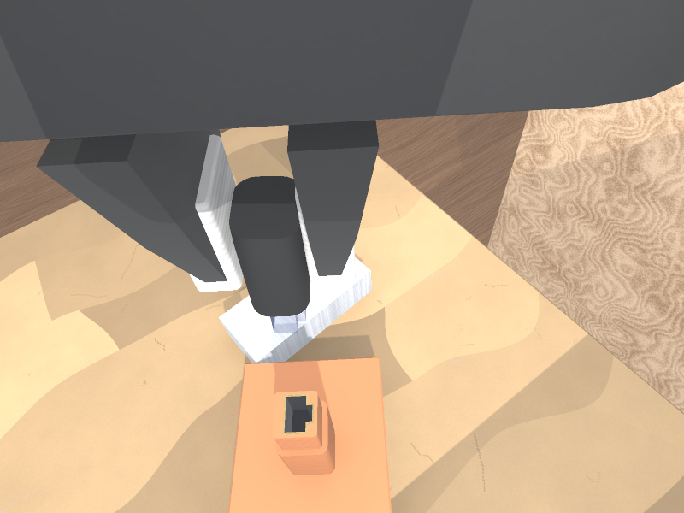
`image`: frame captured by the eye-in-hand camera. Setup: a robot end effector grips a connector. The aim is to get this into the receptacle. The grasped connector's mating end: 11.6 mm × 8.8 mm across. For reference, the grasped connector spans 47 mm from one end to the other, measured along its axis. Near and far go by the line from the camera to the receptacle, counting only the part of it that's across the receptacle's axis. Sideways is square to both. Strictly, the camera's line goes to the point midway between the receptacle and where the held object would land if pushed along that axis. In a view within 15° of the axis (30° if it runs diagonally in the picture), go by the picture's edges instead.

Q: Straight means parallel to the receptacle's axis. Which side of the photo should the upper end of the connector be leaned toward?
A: The left.
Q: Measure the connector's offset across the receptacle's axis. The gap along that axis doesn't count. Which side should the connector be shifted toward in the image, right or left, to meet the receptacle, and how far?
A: Left, 9 mm
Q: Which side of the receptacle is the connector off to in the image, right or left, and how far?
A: Right, 9 mm
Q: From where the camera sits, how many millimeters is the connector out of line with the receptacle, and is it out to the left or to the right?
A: 9 mm, to the right
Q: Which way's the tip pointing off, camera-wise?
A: Away from the camera.
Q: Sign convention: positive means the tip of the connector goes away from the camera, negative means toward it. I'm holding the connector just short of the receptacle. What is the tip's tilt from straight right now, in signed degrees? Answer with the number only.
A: 3.0
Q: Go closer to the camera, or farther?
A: Closer.
